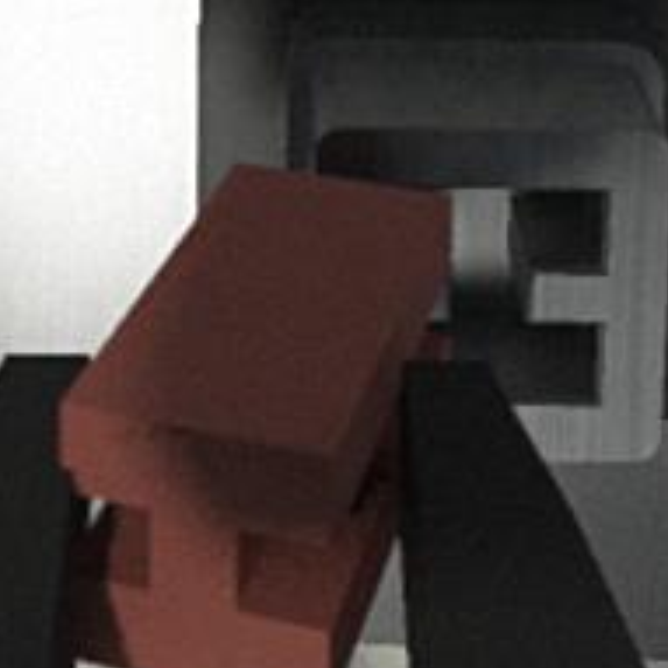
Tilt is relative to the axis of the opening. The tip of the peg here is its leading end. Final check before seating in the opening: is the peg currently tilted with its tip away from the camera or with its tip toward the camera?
It is tilted with its tip 3° away from the camera.

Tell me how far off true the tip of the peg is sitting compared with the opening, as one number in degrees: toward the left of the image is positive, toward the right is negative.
-17°

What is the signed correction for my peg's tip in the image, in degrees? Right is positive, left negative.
-17°

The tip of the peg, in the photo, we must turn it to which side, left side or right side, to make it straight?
left

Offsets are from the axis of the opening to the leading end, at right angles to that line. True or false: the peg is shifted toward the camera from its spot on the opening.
True

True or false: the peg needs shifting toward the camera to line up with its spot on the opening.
False

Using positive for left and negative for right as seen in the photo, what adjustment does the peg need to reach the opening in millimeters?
-12.1 mm

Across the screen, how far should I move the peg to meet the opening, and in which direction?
12.1 mm to the right
